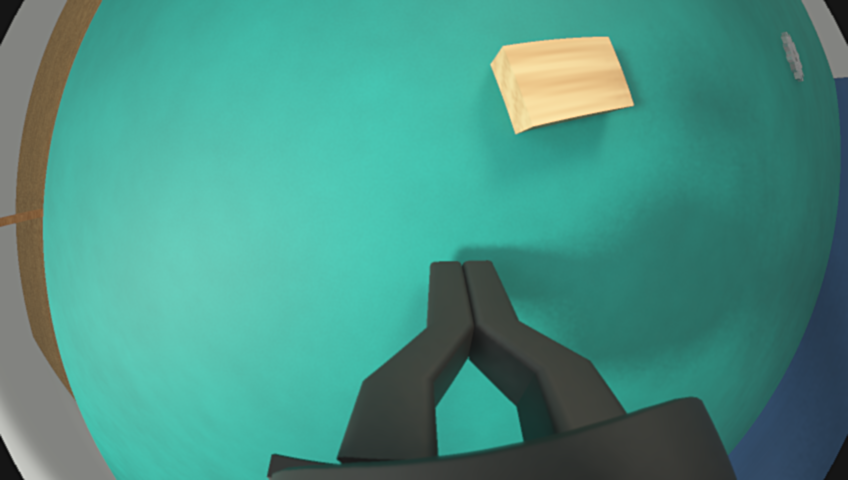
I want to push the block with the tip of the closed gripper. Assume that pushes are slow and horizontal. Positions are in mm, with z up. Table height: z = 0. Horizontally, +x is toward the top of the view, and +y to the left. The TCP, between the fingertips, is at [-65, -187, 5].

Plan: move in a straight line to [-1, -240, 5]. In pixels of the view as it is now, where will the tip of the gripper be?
[606, 102]

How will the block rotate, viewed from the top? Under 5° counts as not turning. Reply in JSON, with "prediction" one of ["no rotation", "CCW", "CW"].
{"prediction": "CCW"}
